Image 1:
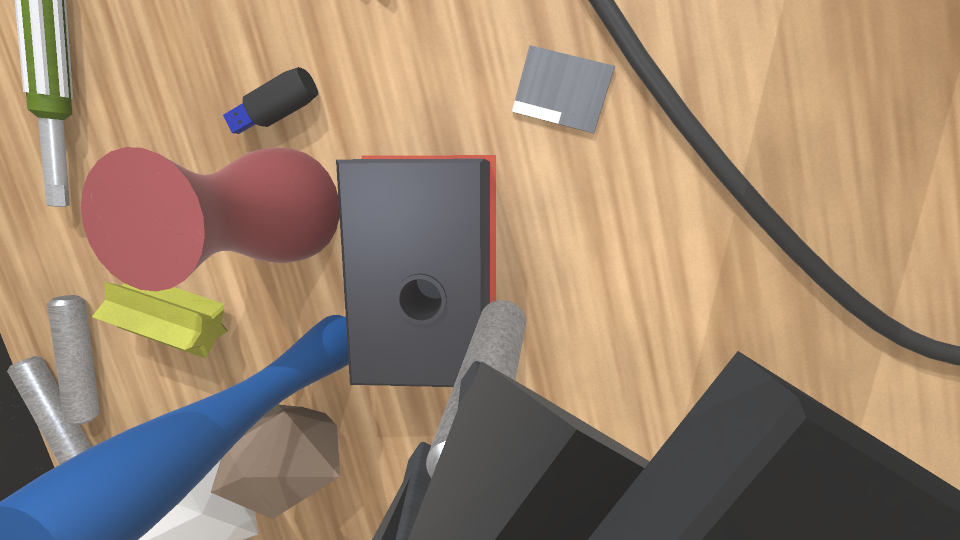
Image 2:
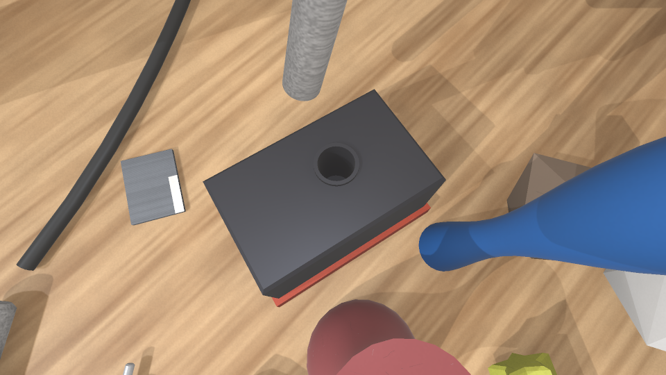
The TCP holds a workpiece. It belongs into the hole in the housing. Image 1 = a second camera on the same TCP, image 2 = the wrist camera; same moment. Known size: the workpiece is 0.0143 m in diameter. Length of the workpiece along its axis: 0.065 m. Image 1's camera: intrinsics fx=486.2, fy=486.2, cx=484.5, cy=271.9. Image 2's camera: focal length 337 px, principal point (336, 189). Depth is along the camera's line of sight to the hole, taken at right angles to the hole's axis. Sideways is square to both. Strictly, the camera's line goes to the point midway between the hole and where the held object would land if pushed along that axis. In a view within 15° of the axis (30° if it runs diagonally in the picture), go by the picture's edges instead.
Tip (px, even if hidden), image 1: (503, 317)
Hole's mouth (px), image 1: (420, 299)
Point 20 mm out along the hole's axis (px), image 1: (407, 316)
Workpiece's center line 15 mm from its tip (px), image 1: (497, 342)
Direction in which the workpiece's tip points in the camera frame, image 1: [0.17, -0.38, 0.91]
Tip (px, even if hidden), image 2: (301, 88)
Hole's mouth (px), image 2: (336, 163)
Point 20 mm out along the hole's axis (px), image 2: (336, 138)
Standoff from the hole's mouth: 11.7 mm
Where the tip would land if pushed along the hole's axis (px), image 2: (303, 105)
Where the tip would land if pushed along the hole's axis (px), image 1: (504, 307)
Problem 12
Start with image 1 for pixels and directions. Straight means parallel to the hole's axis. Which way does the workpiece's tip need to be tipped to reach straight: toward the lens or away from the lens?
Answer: Away from the lens, by 13°.
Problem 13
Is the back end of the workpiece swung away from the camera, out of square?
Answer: Yes
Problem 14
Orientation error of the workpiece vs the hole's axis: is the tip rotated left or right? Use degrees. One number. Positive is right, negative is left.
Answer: +1
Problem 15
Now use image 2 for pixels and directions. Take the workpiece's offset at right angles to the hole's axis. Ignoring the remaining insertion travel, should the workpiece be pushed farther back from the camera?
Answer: No.
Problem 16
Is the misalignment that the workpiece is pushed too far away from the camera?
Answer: Yes
